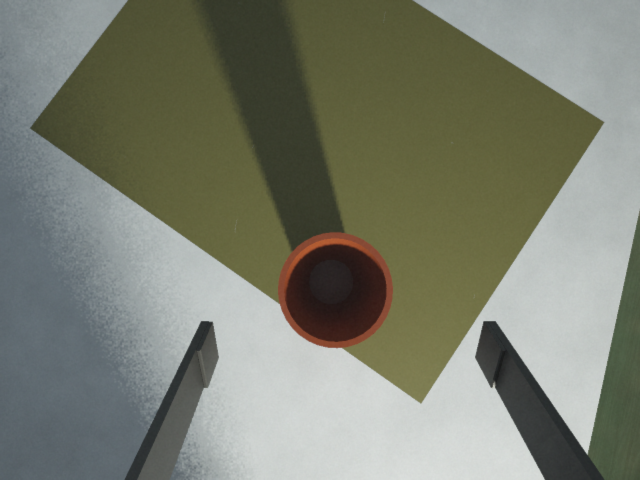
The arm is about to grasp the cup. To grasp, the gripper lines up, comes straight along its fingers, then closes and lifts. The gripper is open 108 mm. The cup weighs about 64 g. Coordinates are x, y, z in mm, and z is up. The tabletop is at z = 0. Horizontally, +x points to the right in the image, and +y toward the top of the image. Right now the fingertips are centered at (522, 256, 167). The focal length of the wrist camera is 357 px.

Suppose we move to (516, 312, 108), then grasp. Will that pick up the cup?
No.
